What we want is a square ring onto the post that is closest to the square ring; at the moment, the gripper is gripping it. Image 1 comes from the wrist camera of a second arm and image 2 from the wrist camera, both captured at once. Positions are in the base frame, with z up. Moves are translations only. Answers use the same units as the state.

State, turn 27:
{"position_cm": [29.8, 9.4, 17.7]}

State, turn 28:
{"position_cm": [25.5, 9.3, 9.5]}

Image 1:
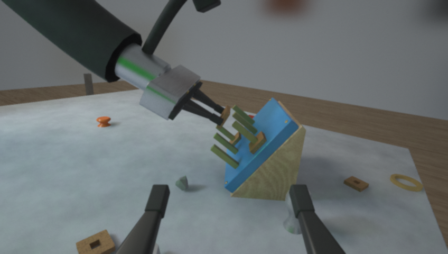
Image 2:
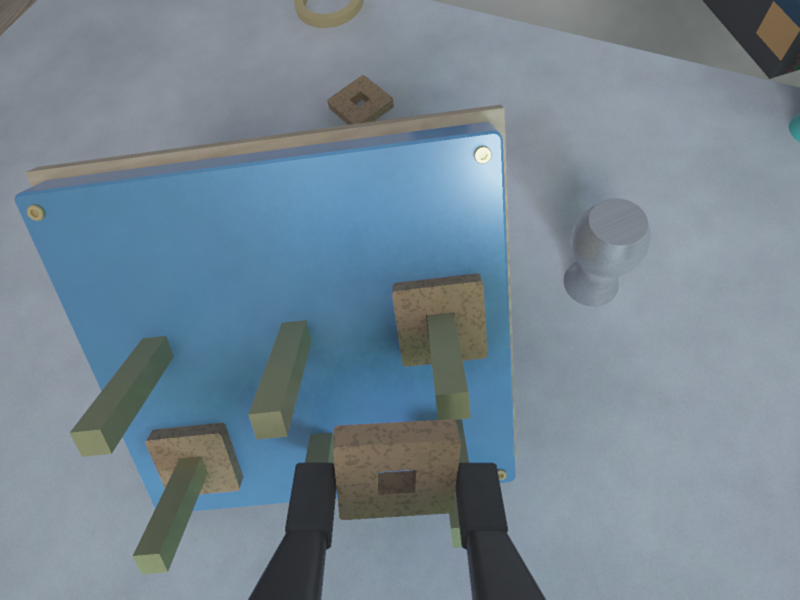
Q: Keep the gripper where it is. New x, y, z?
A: [25.5, 9.3, 9.5]

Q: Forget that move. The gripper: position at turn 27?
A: [29.8, 9.4, 17.7]

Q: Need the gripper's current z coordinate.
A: 9.5
